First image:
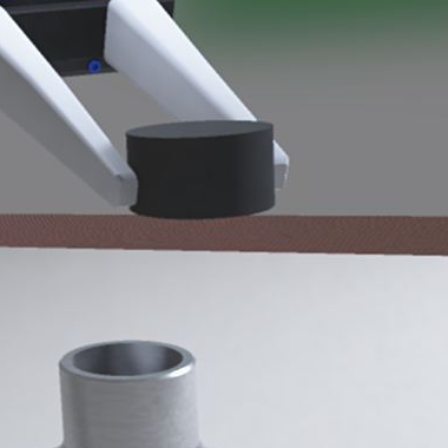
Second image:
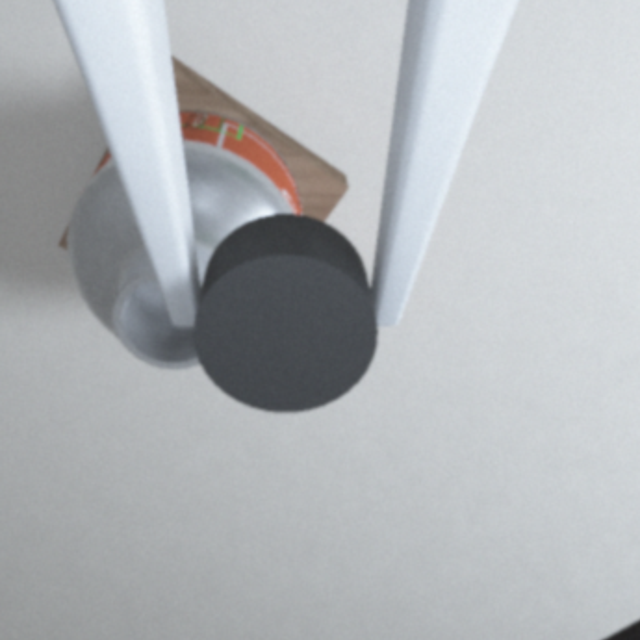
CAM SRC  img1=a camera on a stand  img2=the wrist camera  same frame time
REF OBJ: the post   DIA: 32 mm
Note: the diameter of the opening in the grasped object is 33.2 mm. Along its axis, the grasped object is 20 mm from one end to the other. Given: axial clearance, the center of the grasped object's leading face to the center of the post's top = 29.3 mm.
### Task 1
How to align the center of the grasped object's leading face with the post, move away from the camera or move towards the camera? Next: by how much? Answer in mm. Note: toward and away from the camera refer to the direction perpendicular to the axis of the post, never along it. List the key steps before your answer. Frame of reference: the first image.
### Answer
The first image: leading end at x=201, y=206, post at x=126, y=358
The second image: leading end at x=285, y=291, post at x=169, y=323
Let g be the gap along the axis, d the offset away from the first image's camera, and s the offset to the right in the first image
s ≈ 19.8 mm
In the first image it looks 38.4 mm out along the axis: 0.95 g + 0.3 d - 0.01 s = 38.4
In the second image it looks -13.9 mm out along the axis: 0.52 g - 0.85 d + 0.07 s = -13.9
Solving: g = 29.3 mm, d = 35.9 mm
Answer: 35.9 mm towards
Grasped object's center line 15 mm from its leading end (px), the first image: x=199, y=148
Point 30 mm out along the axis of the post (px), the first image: x=119, y=234
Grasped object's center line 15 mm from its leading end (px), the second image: x=285, y=326
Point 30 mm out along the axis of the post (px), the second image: x=151, y=385
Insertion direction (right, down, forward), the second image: [0.01, -0.58, 0.81]
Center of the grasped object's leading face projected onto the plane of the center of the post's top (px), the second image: x=286, y=238
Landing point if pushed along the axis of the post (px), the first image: x=205, y=316

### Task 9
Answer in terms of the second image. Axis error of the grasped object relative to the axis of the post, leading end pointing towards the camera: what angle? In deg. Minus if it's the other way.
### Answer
0
